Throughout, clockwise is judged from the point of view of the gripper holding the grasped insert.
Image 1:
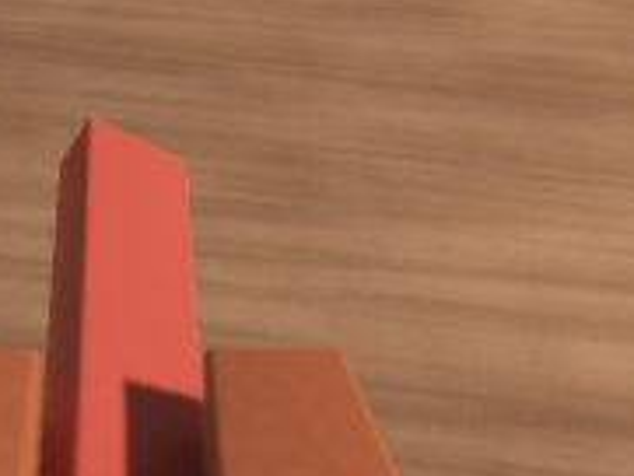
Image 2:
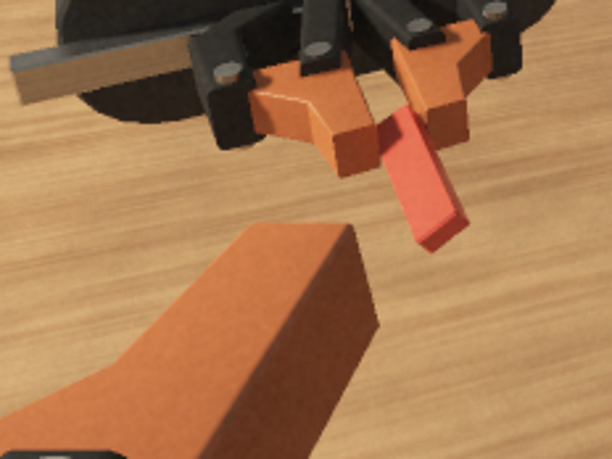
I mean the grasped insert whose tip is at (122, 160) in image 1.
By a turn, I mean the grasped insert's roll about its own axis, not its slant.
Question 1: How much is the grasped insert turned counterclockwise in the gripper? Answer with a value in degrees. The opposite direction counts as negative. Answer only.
-29
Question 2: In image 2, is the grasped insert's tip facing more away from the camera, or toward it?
toward
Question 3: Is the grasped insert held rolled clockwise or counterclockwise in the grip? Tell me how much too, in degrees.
clockwise, 29°
